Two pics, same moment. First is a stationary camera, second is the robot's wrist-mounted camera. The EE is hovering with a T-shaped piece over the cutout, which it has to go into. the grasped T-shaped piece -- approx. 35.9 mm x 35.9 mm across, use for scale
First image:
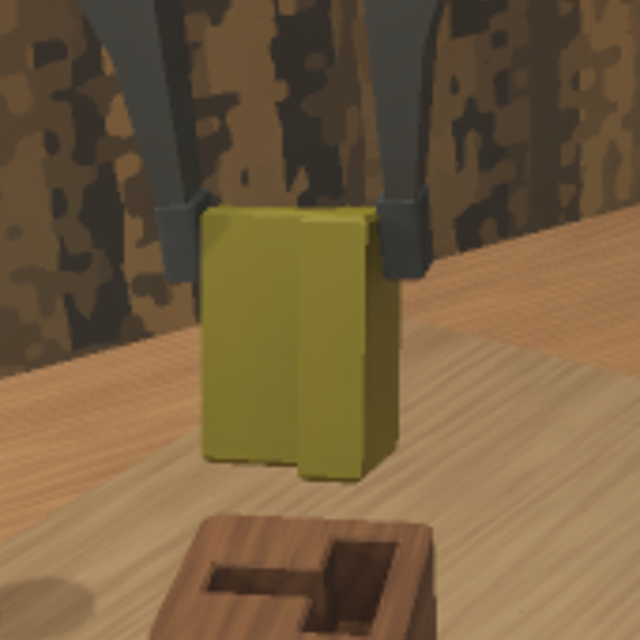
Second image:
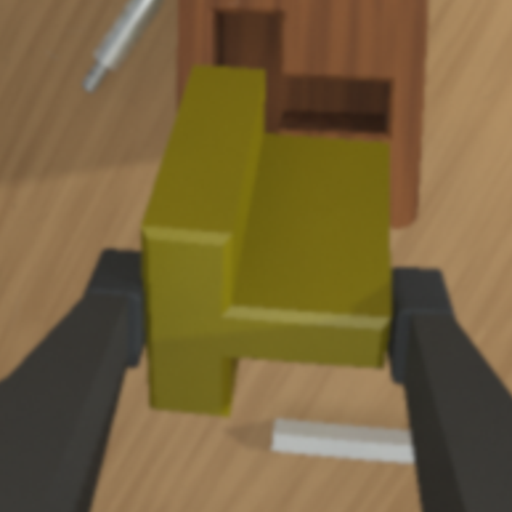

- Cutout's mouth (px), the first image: (296, 579)
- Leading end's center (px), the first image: (294, 463)
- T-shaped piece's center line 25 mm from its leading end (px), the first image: (295, 341)
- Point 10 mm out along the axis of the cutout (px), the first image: (293, 538)
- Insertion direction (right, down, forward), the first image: [0.04, 0.87, 0.49]
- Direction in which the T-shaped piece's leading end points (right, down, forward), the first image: [-0.02, 0.98, 0.20]
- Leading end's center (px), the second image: (290, 155)
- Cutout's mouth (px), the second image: (299, 105)
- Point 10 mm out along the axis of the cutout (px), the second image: (296, 114)
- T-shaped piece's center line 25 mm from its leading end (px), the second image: (279, 235)
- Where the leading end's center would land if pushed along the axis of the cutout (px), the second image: (297, 127)
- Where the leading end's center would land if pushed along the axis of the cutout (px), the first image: (301, 568)
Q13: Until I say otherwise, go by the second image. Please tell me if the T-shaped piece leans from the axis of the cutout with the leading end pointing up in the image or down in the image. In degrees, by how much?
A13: 18° up
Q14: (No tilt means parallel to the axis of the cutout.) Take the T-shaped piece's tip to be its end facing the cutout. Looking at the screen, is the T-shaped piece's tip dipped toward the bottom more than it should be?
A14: No
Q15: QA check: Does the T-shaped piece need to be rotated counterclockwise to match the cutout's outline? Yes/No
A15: Yes
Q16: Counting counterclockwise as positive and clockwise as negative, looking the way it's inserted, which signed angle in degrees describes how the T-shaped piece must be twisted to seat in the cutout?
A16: 2°
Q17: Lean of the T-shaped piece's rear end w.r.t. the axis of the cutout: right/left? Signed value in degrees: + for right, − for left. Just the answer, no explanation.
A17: -1
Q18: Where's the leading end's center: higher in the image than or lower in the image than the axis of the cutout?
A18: Lower
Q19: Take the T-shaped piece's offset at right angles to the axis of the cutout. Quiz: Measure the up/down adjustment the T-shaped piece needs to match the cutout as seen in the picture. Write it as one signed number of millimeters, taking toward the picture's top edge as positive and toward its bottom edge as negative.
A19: +5 mm
